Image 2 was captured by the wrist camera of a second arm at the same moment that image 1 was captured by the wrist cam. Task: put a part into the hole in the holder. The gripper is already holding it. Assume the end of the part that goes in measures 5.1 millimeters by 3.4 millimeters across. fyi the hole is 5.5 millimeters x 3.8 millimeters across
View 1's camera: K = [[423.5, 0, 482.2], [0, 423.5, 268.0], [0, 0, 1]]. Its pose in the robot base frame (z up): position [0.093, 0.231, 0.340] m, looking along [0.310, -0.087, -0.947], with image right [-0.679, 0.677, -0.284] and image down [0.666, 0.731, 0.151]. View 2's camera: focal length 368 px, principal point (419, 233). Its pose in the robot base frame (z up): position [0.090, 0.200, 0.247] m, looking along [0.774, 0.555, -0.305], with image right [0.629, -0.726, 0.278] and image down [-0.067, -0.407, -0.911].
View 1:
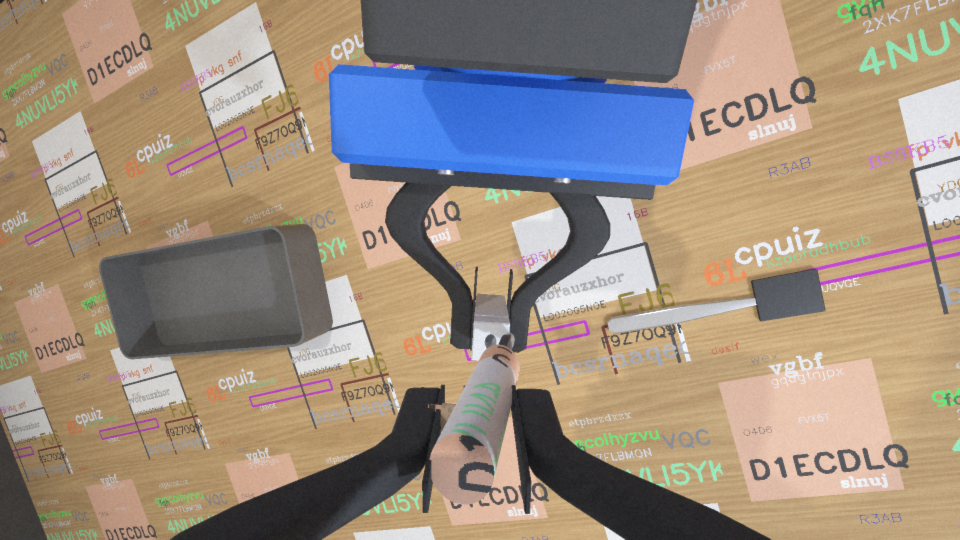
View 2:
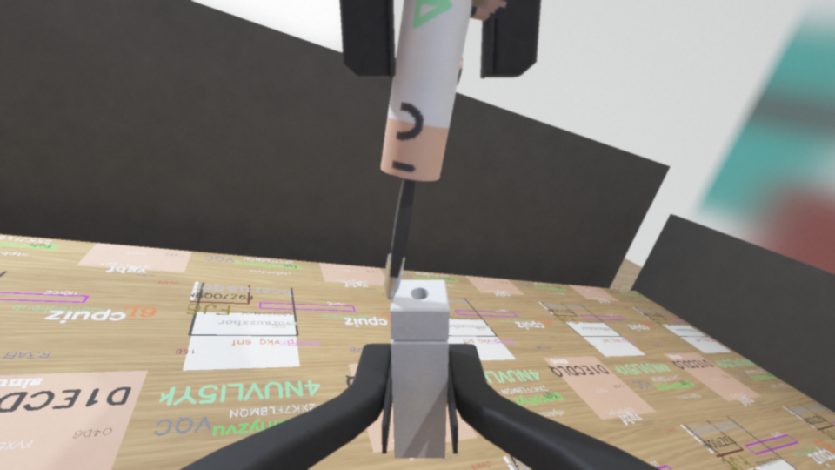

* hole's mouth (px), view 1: (490, 342)
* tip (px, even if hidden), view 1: (510, 337)
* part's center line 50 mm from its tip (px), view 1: (483, 409)
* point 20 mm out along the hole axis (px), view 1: (491, 366)
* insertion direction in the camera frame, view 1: [0.01, -0.17, 0.98]
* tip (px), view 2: (389, 297)
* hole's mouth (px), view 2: (419, 293)
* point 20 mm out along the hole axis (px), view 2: (419, 202)
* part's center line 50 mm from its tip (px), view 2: (433, 30)
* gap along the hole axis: 0.3 mm
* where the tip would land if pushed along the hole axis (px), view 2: (389, 298)
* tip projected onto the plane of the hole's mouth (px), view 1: (510, 337)
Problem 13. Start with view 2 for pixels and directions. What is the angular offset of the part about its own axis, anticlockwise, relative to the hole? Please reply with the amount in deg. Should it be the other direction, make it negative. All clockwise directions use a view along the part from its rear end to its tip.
3
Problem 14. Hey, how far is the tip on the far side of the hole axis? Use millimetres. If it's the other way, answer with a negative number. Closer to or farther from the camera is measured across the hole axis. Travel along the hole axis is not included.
-2.0
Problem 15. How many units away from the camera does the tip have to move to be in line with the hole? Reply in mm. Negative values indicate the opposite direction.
2.0
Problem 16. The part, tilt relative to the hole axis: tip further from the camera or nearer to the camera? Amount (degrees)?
further, 1 degree
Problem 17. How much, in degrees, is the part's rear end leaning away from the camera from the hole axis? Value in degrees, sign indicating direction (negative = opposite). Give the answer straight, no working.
-1
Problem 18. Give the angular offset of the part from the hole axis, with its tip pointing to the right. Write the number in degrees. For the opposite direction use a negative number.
-10
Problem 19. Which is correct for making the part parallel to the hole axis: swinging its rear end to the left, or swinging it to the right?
left
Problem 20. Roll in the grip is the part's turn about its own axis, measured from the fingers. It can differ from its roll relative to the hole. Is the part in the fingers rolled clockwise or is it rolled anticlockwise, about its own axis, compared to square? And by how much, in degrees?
0 degrees
